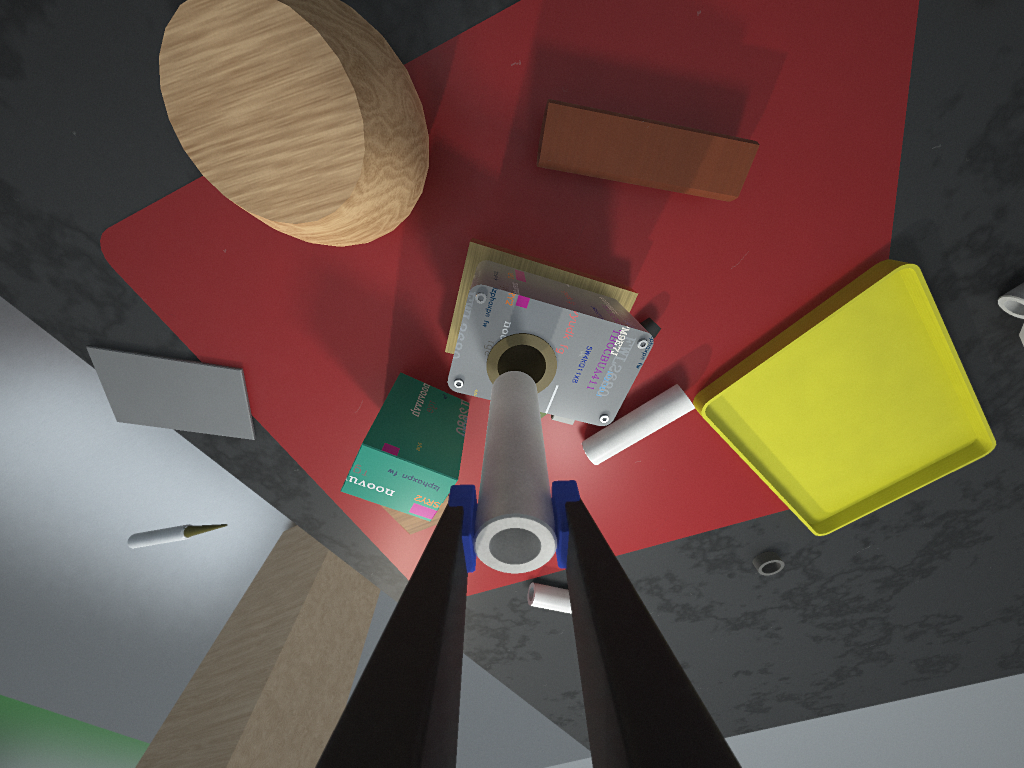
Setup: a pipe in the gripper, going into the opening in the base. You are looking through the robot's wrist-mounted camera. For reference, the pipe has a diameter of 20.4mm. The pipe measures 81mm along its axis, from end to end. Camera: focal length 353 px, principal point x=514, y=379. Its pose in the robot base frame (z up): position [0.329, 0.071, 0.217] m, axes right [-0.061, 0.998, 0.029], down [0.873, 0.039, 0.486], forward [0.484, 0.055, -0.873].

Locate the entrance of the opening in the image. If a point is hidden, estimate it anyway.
x=521, y=367
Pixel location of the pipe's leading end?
x=514, y=391
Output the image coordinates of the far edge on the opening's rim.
x=523, y=387
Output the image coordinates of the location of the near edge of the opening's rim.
x=520, y=344
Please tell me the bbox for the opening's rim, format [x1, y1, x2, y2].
[497, 344, 546, 387]
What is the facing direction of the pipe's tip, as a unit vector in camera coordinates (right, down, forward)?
[0.00, -0.43, 0.90]
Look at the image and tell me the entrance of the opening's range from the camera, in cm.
16.5 cm
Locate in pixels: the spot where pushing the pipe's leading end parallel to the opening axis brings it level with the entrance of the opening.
x=513, y=378
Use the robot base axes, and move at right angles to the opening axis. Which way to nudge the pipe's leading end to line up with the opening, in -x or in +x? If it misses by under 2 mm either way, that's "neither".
-x
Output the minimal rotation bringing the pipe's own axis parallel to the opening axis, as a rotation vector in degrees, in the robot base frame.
[-2, 4, 0]
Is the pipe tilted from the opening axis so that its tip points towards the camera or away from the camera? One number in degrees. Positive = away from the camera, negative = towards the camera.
3.8
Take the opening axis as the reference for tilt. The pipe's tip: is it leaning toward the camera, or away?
away
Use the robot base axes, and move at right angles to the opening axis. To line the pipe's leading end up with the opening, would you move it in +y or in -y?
+y
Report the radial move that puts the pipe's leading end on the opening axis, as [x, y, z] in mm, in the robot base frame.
[-6.4, 3.4, 0.0]
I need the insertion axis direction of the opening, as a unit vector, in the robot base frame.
[0.00, 0.00, -1.00]
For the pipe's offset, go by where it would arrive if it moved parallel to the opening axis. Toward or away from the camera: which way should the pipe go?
Toward the camera
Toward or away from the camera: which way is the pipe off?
Away from the camera
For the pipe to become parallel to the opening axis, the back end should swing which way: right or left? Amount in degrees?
right, 1.3°
